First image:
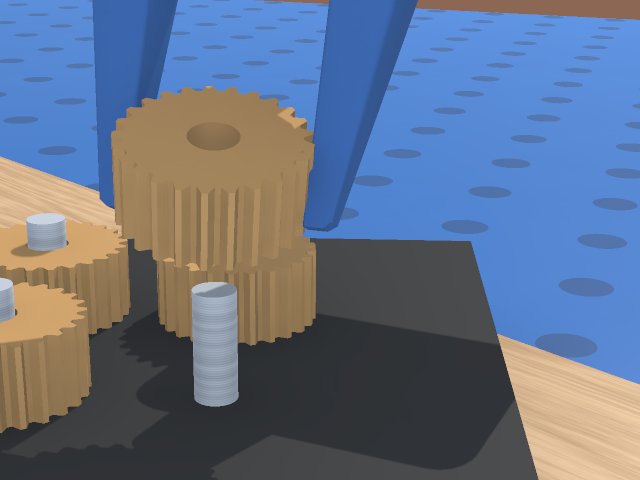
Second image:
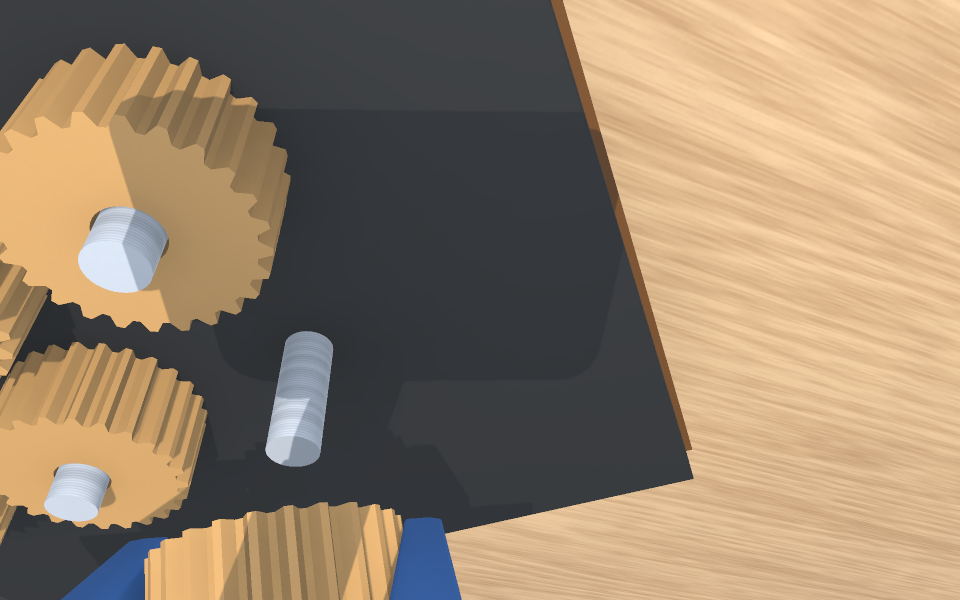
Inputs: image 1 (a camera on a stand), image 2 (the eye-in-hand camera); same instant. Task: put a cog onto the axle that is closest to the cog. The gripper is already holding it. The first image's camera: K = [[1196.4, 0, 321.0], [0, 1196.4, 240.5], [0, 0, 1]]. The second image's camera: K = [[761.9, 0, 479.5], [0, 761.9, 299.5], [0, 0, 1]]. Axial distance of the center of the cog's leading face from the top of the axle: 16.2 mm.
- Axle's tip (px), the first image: [214, 289]
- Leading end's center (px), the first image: [212, 211]
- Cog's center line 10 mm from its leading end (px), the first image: [213, 167]
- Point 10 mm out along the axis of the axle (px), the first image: [213, 241]
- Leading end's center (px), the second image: [279, 542]
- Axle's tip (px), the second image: [292, 451]
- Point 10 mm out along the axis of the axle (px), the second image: [284, 505]
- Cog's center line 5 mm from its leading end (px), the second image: [282, 576]
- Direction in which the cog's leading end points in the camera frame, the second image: [-0.21, -0.85, 0.48]
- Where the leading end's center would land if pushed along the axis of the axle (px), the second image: [293, 452]
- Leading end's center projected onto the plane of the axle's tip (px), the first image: [214, 289]

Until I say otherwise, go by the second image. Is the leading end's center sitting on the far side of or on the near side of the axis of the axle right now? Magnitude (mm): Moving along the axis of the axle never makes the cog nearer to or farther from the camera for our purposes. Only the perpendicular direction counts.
0.2 mm to the far side

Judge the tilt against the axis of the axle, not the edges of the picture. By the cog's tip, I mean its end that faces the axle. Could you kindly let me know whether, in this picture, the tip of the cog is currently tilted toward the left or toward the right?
The tip is tilted toward the left.

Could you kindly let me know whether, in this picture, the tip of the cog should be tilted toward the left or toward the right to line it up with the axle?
The tip should be tilted toward the right.

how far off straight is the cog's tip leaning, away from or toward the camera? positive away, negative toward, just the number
-13°

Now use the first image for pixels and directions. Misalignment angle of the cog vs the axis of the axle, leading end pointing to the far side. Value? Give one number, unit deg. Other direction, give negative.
19

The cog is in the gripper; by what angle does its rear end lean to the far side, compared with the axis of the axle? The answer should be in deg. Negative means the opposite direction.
-19
